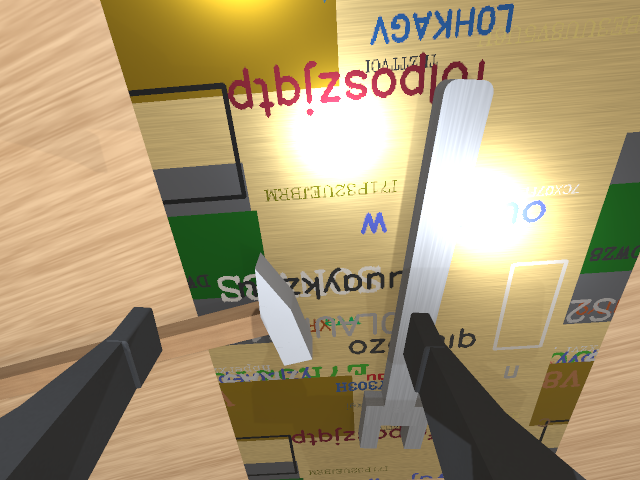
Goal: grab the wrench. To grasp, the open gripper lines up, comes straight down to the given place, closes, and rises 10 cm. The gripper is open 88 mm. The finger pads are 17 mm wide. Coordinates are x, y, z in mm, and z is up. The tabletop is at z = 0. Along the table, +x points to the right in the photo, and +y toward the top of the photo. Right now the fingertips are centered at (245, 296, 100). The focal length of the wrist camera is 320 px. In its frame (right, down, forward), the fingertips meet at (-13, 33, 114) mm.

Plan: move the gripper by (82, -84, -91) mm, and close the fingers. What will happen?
It's held firmly, and lifts cleanly.

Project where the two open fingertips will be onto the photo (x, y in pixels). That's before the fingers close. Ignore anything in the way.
(352, 331) and (472, 333)

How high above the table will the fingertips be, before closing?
9 mm

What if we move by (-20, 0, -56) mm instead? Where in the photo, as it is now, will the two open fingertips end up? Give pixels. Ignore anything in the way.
(168, 253) and (341, 257)

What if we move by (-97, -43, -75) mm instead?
(70, 300) and (213, 303)

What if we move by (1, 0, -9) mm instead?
(172, 312) and (403, 316)

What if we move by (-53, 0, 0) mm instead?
(6, 330) and (257, 334)
